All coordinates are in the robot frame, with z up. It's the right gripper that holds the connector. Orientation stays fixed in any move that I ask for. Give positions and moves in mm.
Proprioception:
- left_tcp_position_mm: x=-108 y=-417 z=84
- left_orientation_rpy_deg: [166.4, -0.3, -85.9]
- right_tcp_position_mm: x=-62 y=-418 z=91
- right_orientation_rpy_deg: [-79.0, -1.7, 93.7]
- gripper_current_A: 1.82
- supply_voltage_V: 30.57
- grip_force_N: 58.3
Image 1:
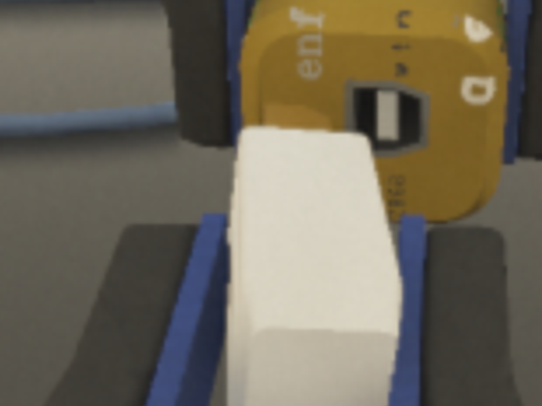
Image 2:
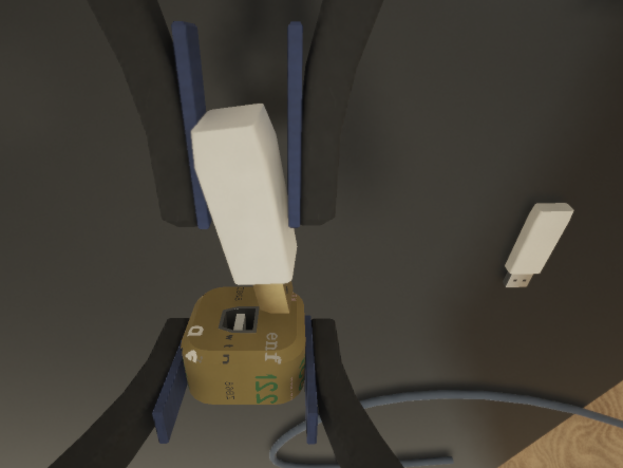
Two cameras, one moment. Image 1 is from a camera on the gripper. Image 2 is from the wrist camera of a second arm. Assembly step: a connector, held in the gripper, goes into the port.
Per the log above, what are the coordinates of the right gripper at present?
x=-62 y=-418 z=91
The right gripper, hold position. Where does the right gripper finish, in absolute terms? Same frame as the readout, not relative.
x=-62 y=-418 z=91
